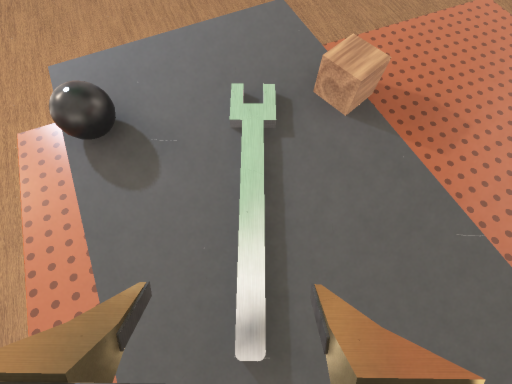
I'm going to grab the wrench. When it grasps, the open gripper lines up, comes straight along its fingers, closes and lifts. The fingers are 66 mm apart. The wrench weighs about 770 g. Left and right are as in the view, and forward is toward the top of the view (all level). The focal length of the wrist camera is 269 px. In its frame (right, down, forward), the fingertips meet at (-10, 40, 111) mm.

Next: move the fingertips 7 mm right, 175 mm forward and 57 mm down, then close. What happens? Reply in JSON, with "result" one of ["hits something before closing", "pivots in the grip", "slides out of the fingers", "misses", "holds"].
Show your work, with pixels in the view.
Open fingertips: (214, 84) and (289, 85)
Their height above the table: 70 mm
Way in: clear.
Between the pads: nothing. They close 76 mm short of it.
Answer: {"result": "misses"}
